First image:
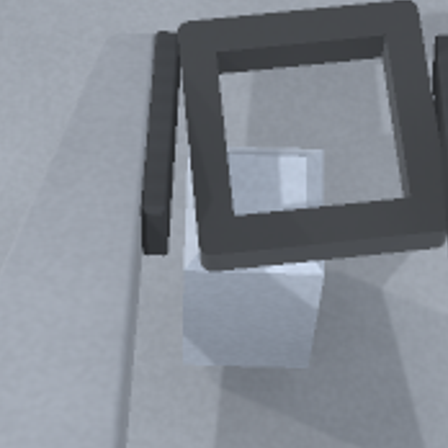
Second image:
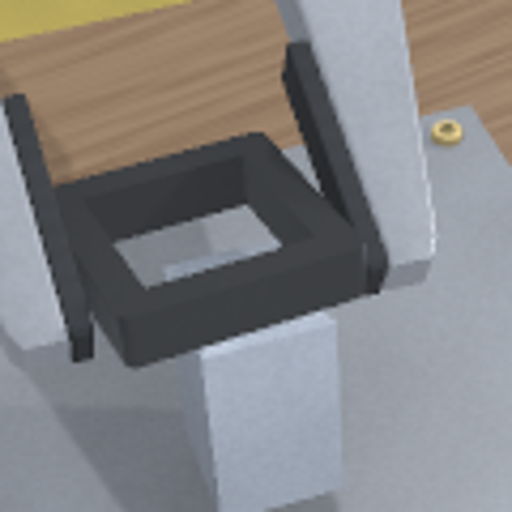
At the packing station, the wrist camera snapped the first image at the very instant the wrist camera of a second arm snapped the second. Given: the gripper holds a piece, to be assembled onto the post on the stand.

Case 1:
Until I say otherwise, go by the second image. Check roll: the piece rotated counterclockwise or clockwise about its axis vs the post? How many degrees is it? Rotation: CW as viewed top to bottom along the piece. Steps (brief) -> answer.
Across its bottom, its midline runs from (83, 304) to (314, 235)
Matched to the post, that would run from (79, 296) to (320, 243)
So it's rolled about 7° counterclockwise
Answer: counterclockwise, 7°

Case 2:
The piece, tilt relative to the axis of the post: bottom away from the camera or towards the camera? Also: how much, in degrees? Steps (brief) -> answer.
Bottom at (202, 269)
10 mm back along its center line: (191, 173)
If it were straight, that would be at (191, 183)
The difference has a component of 10.3 px away from the camera
At about 7.4 px/mm, that's 10.3 / 7.4 = 1.4 mm
Its top leans asin(1.4 / 10) = 8° that way, so its bottom points towards the camera
Answer: towards, 8°

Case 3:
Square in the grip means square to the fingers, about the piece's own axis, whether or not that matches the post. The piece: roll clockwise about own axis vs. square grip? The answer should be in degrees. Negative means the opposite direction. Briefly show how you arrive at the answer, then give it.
Across its bottom, its midline runs from (83, 304) to (314, 235)
Square in the fingers, that would run from (79, 296) to (320, 243)
So it's rolled about 7° counterclockwise
Answer: -7

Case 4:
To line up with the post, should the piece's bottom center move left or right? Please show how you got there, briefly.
Bottom at (202, 269), post at (247, 281)
Gap along the axis ≈ 5.9 mm
Pushed straight on, it lands at (207, 315)
Its miss has a component of 43.1 px left
Scale that way ≈ 10.68 px/mm
Offset = 43.1 / 10.68 = 4.0 mm
Answer: right

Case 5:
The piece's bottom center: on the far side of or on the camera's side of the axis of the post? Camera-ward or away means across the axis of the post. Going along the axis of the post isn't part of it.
camera's side

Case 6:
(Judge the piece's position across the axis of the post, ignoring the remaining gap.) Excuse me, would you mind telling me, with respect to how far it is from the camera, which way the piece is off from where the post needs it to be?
Too near the camera

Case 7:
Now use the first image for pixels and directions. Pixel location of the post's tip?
(255, 200)

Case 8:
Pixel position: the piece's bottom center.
(310, 144)

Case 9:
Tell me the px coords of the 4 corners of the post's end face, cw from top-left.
(206, 153), (306, 156), (306, 248), (203, 245)

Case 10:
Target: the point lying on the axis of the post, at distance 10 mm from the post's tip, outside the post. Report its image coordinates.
(259, 151)

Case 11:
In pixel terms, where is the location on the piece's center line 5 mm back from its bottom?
(311, 125)

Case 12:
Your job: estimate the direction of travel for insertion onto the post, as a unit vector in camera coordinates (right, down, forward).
[-0.03, 0.56, 0.83]

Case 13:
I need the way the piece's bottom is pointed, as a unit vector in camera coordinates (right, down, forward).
[0.01, 0.44, 0.90]

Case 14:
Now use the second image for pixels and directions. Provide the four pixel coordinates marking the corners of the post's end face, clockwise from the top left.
(184, 261), (280, 237), (311, 302), (212, 328)

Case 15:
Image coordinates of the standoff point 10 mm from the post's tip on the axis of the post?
(239, 200)

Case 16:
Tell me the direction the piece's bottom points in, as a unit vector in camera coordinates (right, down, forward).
[0.02, 0.77, 0.64]

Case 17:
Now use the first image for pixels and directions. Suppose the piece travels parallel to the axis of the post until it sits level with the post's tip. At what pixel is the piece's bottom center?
(306, 172)
